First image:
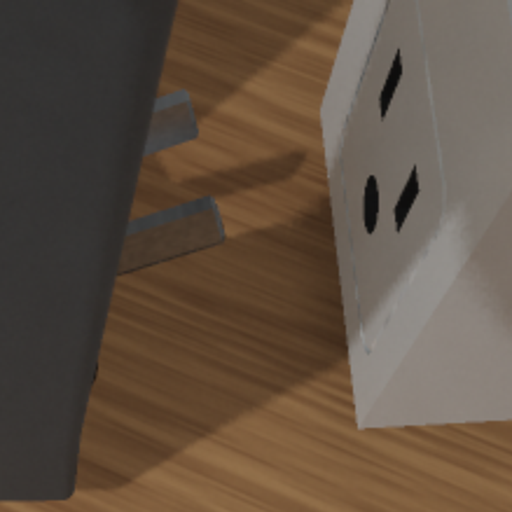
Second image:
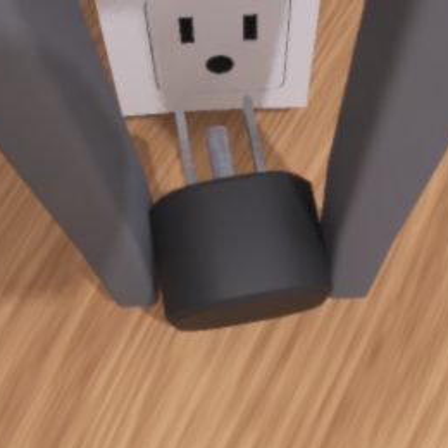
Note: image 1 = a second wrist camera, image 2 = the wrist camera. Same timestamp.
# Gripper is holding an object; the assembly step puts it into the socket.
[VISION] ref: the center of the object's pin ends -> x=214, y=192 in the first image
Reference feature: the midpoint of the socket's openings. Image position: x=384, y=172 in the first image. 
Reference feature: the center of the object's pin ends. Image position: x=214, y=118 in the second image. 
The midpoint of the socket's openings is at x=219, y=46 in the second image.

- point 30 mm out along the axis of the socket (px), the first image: x=89, y=193
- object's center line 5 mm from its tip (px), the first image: x=168, y=206
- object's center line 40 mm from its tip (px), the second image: x=250, y=313
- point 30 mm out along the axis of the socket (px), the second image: x=223, y=160
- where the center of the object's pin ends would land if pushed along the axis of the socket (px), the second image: x=212, y=58
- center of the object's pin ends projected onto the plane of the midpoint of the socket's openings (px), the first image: x=374, y=181
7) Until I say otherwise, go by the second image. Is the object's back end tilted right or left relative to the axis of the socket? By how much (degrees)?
right, 8°
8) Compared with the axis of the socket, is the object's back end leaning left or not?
no
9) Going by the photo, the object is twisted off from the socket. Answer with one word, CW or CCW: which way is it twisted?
CCW
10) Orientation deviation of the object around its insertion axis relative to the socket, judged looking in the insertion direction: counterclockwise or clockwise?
counterclockwise
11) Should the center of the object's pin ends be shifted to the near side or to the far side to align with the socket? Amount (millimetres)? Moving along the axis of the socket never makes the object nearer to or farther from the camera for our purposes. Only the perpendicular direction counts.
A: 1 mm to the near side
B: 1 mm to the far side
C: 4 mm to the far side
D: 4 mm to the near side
D
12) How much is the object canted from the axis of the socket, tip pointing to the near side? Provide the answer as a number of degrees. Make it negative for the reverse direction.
14
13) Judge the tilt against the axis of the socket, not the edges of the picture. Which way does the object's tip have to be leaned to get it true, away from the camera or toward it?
Away
